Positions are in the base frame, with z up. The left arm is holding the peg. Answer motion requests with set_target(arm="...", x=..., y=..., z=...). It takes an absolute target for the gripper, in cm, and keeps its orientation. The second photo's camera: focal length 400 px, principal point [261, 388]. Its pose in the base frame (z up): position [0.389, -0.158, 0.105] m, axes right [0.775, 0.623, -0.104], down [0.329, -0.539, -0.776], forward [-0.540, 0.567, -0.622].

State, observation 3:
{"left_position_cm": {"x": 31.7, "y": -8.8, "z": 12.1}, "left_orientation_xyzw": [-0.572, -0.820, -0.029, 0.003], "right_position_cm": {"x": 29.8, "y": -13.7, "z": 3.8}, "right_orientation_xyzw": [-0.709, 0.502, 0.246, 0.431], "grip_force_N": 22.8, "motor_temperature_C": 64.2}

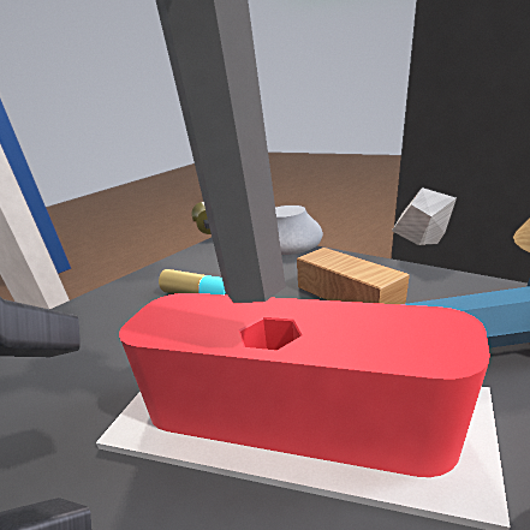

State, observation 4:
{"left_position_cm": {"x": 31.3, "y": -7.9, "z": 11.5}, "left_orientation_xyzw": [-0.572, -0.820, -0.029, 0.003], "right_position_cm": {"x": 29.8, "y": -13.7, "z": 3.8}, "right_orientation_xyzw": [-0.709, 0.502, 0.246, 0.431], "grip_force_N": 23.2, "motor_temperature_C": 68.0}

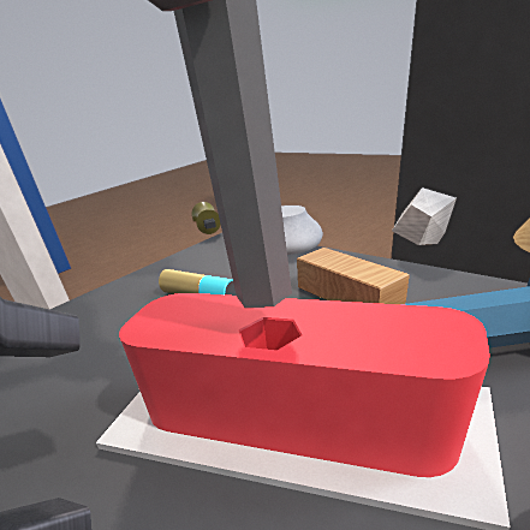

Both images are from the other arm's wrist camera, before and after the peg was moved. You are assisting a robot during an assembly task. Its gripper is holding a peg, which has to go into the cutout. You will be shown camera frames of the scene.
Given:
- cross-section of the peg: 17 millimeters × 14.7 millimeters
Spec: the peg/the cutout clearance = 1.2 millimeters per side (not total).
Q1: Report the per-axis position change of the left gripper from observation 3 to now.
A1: {"x": -0.4, "y": 0.9, "z": -0.6}
